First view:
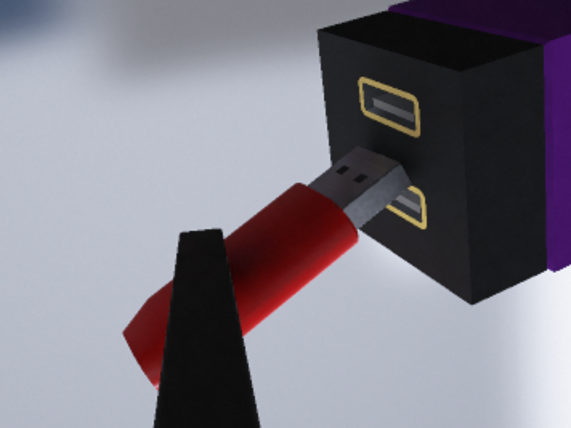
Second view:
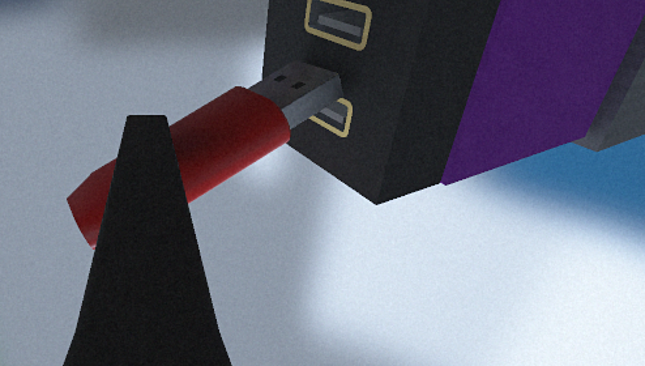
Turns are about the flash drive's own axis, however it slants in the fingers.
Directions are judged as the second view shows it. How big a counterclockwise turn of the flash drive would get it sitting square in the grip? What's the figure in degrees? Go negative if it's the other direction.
-7.4

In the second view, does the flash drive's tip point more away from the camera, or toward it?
Away

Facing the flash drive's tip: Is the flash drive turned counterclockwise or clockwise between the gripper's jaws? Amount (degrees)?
7.4° clockwise
